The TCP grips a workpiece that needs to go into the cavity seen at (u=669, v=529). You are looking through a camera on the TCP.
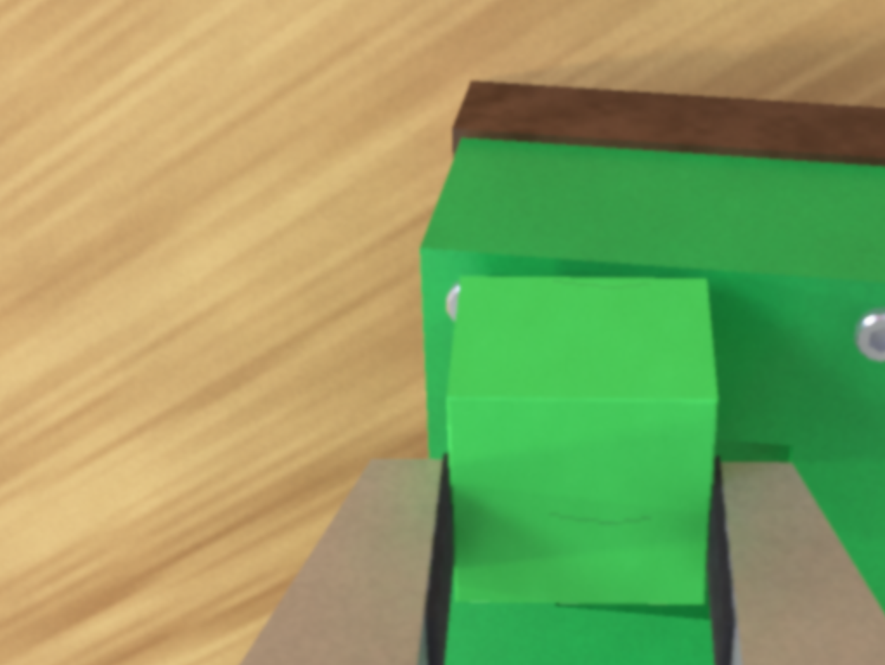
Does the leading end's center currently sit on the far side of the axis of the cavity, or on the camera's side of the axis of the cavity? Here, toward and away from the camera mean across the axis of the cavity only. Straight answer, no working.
Camera's side
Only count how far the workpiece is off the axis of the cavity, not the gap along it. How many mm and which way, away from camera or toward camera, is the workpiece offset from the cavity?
19.2 mm toward the camera.
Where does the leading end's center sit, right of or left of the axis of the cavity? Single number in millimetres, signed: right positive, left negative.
-11.6
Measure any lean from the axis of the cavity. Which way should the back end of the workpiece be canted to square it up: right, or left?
It should be canted left.
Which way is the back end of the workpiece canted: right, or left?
It's canted right.
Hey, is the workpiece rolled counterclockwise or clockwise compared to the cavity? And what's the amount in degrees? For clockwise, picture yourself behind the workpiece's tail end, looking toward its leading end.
0°
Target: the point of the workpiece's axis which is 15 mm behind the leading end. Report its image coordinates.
(581, 468)
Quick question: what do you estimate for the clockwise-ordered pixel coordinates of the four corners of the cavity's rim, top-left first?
(556, 426), (793, 445), (774, 625), (555, 606)
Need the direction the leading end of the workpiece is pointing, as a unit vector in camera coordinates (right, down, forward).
[0.00, -0.62, 0.79]
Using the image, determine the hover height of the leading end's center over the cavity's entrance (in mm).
2.6
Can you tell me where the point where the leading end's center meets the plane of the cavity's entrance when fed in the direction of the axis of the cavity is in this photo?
(585, 365)
